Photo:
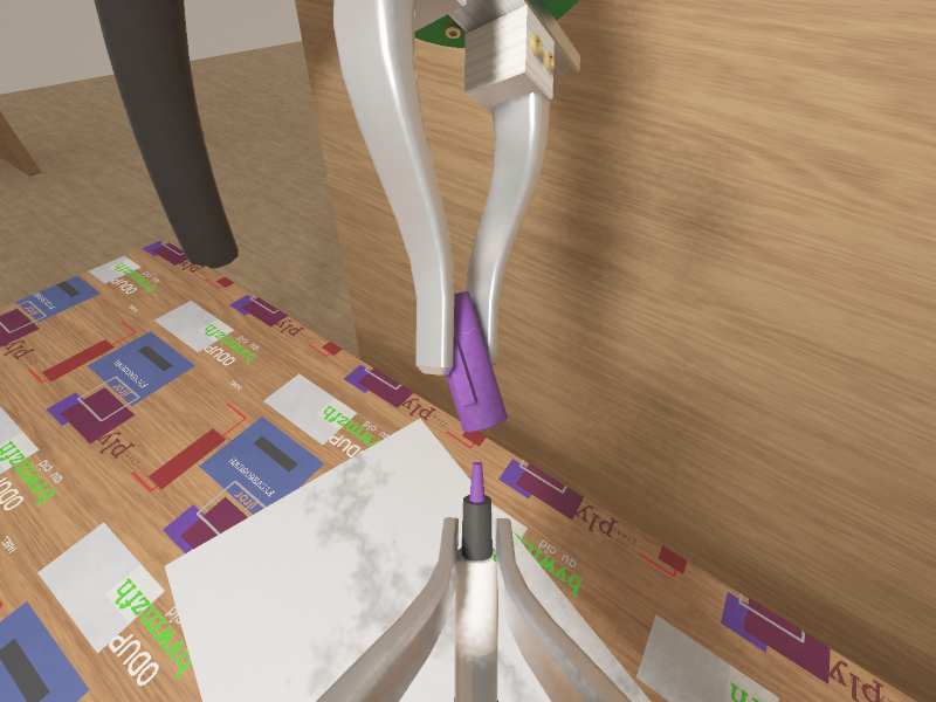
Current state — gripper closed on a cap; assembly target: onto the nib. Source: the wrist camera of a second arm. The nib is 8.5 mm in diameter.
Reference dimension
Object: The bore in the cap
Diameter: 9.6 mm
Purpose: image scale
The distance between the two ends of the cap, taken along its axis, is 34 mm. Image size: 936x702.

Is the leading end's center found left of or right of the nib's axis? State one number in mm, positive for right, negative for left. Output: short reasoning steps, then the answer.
Leading end at (485, 424), nib at (477, 463)
Gap along the axis ≈ 11.2 mm
Pushed straight on, it lands at (485, 466)
Its miss has a component of 7.8 px right
Scale that way ≈ 3.76 px/mm
Offset = 7.8 / 3.76 = 2.1 mm
So: 2.1

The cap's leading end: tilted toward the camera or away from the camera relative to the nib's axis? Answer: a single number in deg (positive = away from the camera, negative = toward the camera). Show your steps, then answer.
If it were straight, the cap would be seen about 78° from end-on
It's seen about 80° from end-on
Its rear end leans 80 - 78 = 2° away from the camera, so its leading end points toward the camera
So: -2

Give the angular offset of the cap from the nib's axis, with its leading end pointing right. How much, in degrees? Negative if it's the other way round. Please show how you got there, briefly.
Leading end at (485, 424)
20 mm back along its center line: (463, 351)
If it were straight, that would be at (486, 348)
The difference has a component of 23.1 px left
At about 3.84 px/mm, that's 23.1 / 3.84 = 6.0 mm
Its rear end leans asin(6.0 / 20) = 17° that way, so its leading end points right
So: 17

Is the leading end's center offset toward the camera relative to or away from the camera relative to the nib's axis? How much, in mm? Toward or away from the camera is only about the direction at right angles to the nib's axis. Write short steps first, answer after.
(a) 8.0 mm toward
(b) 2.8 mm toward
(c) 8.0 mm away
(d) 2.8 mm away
Leading end at (485, 424), nib at (477, 463)
Gap along the axis ≈ 11.2 mm
Pushed straight on, it lands at (485, 466)
Its miss has a component of 3.3 px toward the camera
Scale that way ≈ 1.18 px/mm
Offset = 3.3 / 1.18 = 2.8 mm
So: b

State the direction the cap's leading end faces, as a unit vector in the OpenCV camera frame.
[0.29, 0.96, 0.00]

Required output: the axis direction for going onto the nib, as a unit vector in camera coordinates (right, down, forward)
[0.00, 1.00, 0.04]

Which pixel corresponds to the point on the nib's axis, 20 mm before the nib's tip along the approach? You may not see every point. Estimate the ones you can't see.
(477, 389)

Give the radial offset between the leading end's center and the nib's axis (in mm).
3.5 mm
